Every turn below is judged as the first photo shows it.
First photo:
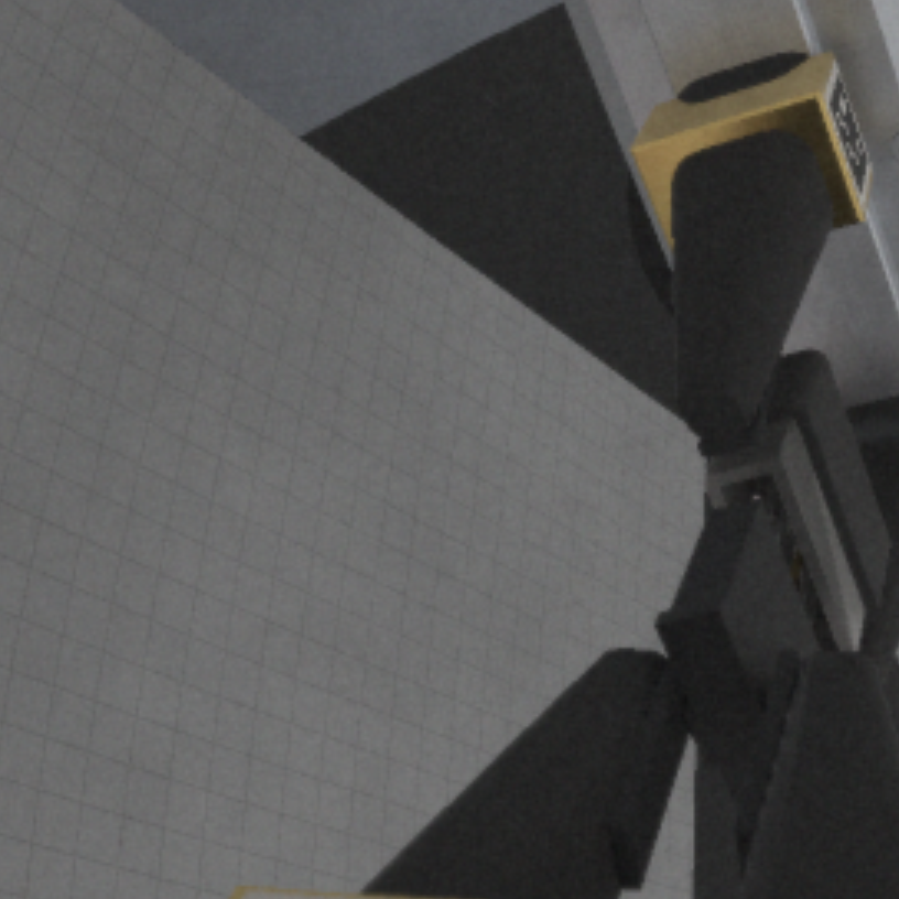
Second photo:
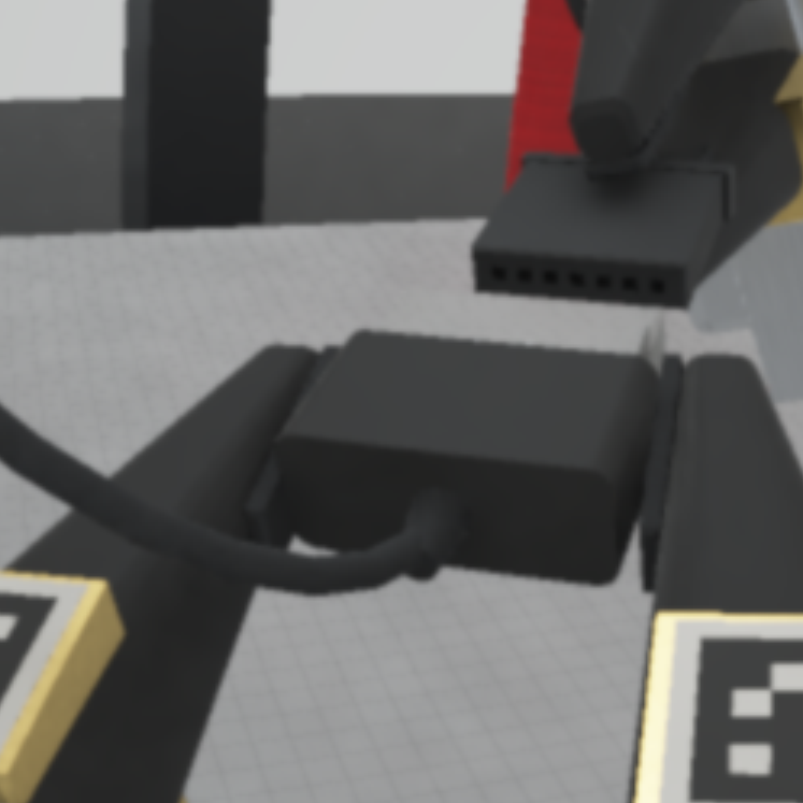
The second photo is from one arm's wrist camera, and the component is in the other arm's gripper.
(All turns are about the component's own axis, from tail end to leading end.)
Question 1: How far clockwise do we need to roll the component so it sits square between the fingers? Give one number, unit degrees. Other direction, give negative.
15
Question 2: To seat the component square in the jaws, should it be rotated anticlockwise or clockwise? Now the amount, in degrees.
clockwise, 15°
